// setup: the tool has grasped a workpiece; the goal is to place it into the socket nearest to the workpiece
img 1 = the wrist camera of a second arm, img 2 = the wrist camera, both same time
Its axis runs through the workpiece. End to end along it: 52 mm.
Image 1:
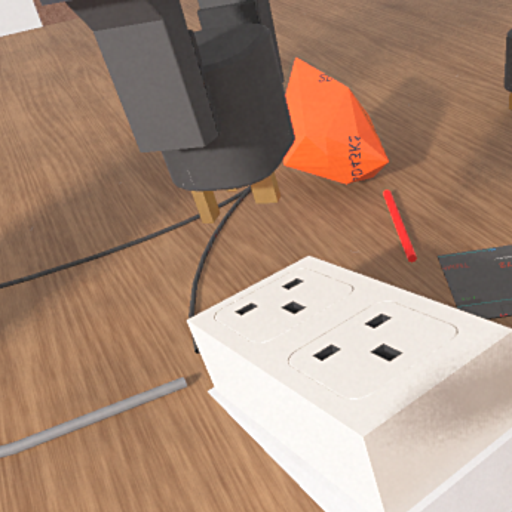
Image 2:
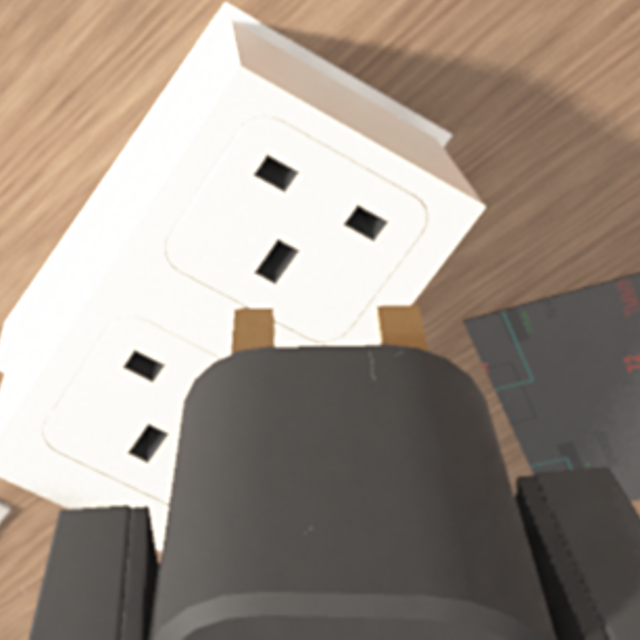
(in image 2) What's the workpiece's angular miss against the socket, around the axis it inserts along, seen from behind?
37 degrees counterclockwise

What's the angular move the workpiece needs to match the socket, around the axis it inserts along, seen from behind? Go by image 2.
37 degrees clockwise

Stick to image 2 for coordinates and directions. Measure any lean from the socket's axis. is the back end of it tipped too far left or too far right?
left

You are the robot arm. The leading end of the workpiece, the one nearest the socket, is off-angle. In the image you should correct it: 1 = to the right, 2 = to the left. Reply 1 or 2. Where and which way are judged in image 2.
2

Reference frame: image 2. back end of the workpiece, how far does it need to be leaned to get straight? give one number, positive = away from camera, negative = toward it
-4°

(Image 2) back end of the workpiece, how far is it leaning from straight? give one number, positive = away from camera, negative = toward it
+4°

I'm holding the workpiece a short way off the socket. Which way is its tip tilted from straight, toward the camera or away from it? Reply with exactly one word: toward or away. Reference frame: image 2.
toward
